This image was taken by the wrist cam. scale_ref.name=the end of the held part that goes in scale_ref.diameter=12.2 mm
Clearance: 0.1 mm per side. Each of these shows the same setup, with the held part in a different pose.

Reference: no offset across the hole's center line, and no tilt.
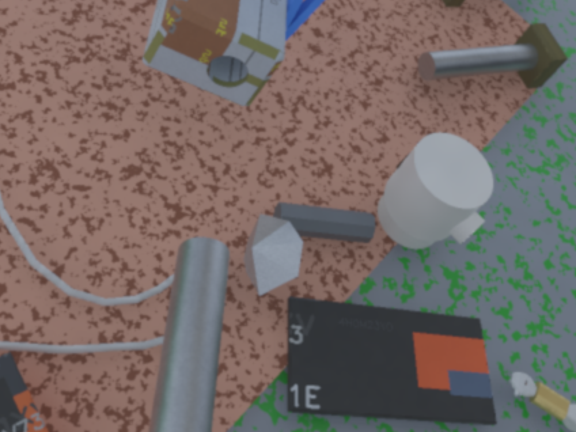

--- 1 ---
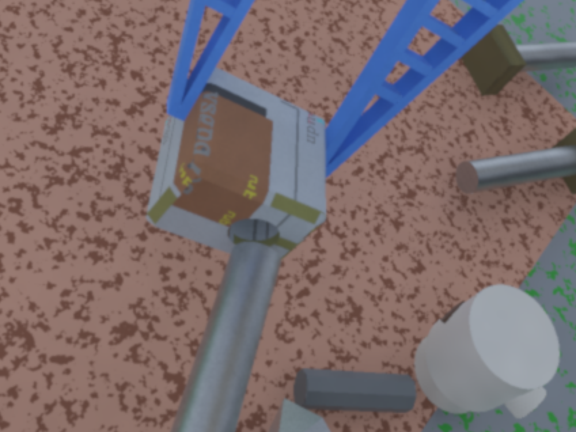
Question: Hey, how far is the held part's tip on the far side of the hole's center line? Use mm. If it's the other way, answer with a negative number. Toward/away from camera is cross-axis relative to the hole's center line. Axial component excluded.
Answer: 4

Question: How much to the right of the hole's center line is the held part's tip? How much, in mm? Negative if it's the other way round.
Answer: 1
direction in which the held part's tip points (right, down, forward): [0.17, -0.70, 0.69]
